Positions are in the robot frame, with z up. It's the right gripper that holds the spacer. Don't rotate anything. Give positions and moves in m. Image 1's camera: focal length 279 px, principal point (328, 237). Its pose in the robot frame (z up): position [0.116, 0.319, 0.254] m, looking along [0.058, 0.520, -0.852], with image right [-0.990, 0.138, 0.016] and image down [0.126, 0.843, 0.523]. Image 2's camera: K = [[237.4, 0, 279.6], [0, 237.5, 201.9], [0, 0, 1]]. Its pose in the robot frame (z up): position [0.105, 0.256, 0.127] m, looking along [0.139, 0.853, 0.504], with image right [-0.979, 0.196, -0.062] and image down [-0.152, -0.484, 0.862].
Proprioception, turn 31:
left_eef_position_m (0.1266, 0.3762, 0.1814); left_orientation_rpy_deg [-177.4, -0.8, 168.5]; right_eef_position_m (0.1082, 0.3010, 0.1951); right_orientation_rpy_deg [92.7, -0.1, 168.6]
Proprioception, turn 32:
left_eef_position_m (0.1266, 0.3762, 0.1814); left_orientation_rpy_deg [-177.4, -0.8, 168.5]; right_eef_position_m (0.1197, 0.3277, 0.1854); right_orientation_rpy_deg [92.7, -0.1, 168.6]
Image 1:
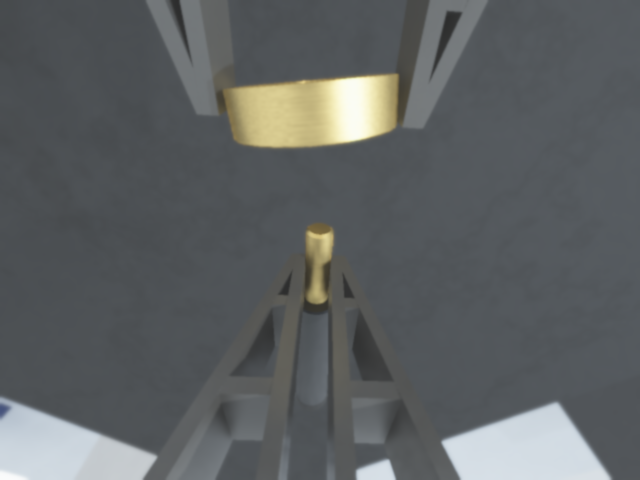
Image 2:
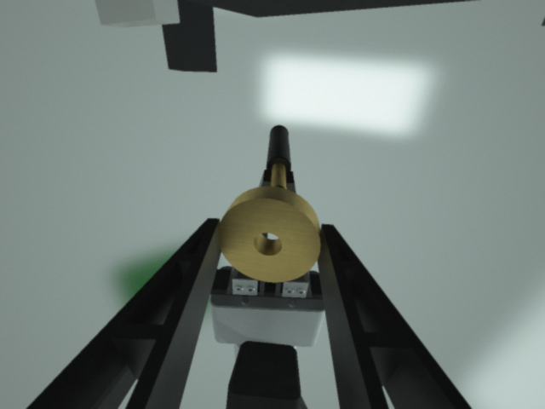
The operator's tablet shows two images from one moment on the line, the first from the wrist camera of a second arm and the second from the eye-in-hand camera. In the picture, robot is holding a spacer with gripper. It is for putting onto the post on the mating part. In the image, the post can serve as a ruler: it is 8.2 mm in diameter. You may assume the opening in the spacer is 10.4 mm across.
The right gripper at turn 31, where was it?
(0.1082, 0.3010, 0.1951)
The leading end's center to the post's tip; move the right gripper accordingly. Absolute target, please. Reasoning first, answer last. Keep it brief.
Now at (0.1197, 0.3277, 0.1854)
Move by (0.0034, 0.0279, -0.0014)
x: 0.1197 + 0.0034 = 0.1231
y: 0.3277 + 0.0279 = 0.3556
z: 0.1854 - 0.0014 = 0.1840
Final answer: (0.1231, 0.3556, 0.1840)
